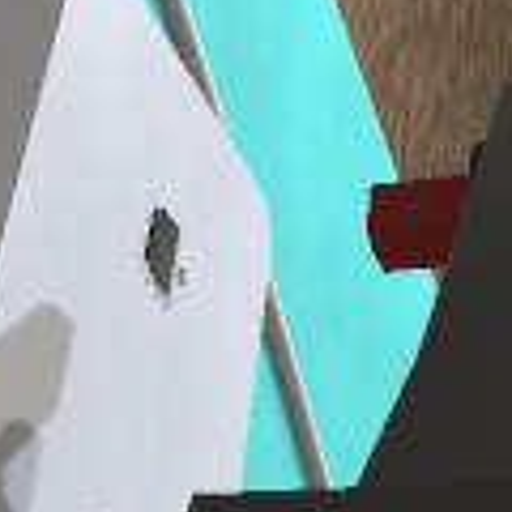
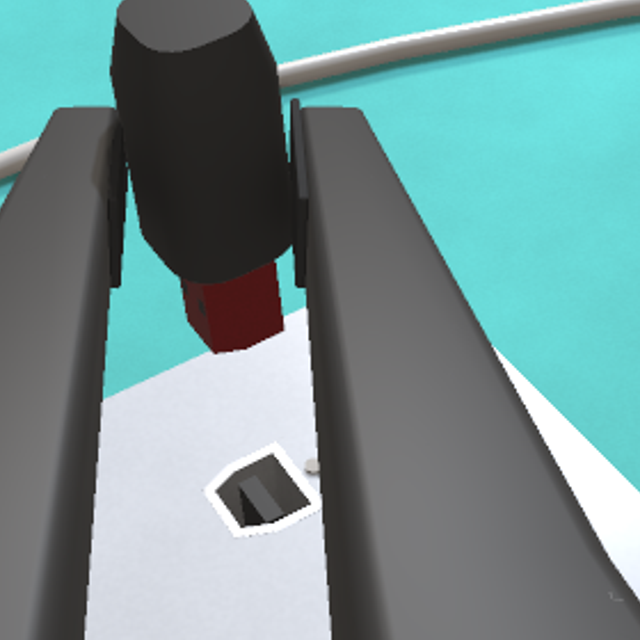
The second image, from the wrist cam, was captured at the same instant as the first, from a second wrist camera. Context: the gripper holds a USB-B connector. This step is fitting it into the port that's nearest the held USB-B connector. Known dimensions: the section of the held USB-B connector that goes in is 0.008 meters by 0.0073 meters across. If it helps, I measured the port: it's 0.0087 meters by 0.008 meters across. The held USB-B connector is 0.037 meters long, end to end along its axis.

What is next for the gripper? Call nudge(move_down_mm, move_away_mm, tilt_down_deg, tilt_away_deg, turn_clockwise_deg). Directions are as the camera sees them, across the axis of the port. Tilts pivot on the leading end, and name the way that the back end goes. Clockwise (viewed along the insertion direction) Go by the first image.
nudge(0.1, -0.1, 0, 0, 1)
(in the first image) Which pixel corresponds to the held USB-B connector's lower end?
[376, 224]
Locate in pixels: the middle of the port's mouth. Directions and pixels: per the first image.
[161, 247]
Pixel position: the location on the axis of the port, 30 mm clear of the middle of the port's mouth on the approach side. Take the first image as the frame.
[416, 220]
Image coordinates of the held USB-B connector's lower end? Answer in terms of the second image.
[233, 324]
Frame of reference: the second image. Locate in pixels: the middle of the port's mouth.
[260, 493]
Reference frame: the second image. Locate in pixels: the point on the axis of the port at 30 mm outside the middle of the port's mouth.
[228, 290]
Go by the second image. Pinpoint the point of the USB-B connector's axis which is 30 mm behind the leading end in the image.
[194, 77]
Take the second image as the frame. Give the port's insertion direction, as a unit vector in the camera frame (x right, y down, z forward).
[0.12, 0.78, 0.61]
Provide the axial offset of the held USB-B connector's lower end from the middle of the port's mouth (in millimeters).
25.4 mm
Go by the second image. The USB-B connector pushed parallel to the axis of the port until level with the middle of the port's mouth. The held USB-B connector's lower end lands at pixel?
[259, 493]
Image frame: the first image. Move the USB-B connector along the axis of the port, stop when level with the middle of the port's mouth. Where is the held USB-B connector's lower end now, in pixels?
[161, 246]
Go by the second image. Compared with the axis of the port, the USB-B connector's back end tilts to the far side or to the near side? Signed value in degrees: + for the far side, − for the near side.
0
